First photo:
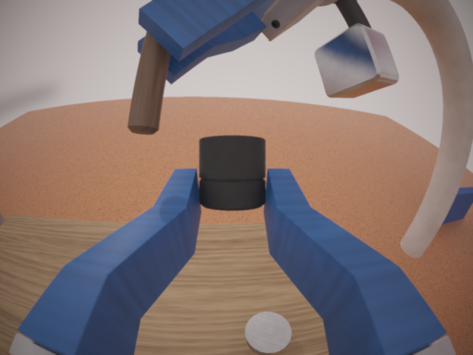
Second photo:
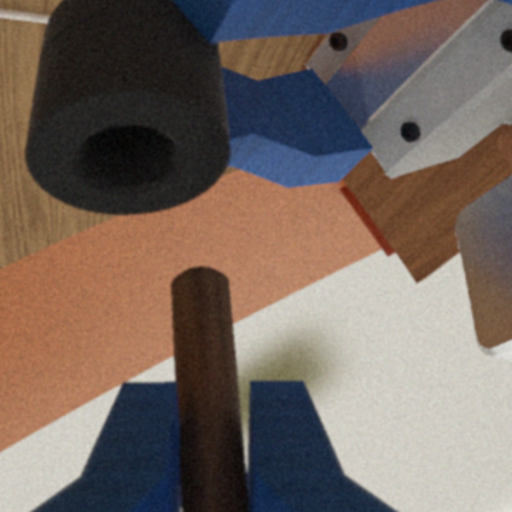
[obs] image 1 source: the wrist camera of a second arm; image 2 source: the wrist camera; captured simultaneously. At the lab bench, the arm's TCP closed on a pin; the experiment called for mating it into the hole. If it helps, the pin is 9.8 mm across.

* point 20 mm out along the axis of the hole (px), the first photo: [232, 87]
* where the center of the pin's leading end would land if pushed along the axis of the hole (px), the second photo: [199, 275]
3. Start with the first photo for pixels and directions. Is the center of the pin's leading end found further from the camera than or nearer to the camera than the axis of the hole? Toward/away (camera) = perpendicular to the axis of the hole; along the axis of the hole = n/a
nearer
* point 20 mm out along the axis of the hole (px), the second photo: [128, 317]
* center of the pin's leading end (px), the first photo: [142, 132]
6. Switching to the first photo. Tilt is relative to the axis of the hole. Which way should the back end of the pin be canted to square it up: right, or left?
It should be canted left.
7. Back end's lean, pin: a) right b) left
a
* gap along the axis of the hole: 0 mm
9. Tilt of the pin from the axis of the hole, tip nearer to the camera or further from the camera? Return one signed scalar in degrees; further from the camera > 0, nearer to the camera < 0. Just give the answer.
-1
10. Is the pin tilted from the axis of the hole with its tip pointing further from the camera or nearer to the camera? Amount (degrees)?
nearer, 1 degree
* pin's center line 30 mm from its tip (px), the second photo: [211, 453]
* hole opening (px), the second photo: [127, 162]
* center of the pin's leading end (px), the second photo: [199, 277]
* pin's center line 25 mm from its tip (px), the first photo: [155, 57]
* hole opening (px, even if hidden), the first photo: [232, 139]
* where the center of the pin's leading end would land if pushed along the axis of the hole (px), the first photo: [142, 134]
